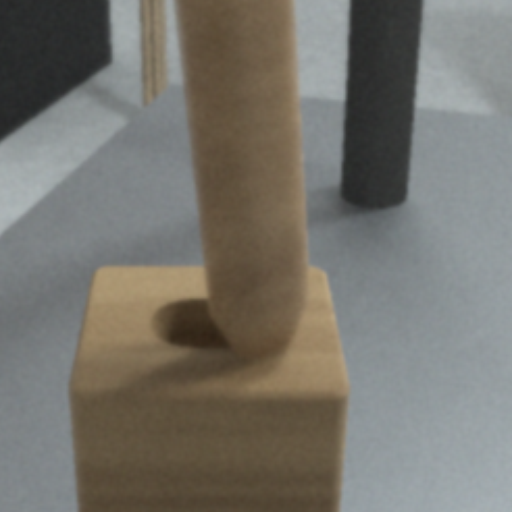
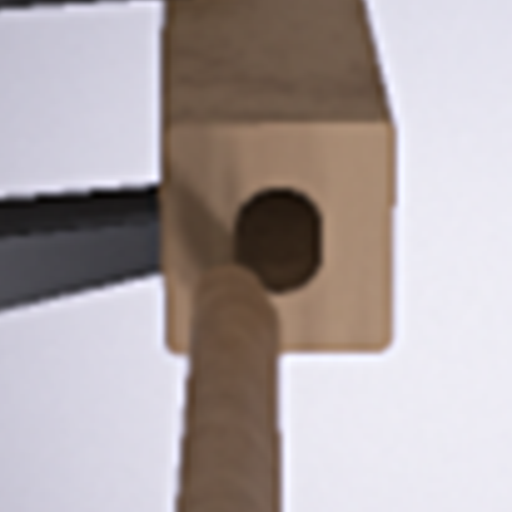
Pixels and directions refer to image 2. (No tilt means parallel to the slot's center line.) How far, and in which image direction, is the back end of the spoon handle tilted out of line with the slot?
2° to the left

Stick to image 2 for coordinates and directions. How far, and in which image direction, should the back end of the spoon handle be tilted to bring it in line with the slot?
2° to the right

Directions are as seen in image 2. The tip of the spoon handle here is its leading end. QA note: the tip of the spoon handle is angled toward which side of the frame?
Right

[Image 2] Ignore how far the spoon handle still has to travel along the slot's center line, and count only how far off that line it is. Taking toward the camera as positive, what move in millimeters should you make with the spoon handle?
4.2 mm

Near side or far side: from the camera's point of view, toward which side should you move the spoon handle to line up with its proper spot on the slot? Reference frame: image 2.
Near side

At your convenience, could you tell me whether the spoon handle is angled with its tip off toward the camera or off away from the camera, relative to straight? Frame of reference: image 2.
Away

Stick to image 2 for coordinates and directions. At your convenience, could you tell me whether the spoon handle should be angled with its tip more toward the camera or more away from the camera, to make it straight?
Toward

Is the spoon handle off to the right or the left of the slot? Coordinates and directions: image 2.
It's off to the left.

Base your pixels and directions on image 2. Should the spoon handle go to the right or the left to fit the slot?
It should go to the right.

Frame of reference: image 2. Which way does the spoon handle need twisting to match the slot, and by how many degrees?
Clockwise, 30°

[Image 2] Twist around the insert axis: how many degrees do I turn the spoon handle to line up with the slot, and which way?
30°, clockwise

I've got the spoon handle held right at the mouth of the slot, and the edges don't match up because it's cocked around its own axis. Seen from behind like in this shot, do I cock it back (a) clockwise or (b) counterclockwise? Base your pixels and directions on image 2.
a
